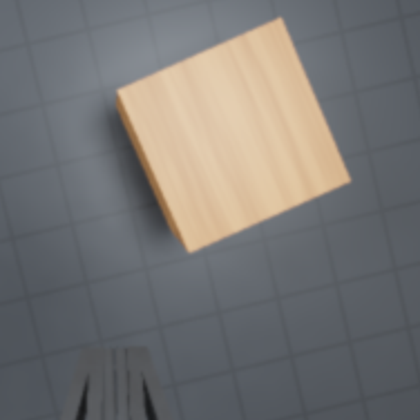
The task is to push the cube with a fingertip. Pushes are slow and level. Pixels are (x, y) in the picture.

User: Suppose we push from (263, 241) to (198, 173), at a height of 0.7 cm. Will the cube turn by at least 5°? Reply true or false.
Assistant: true
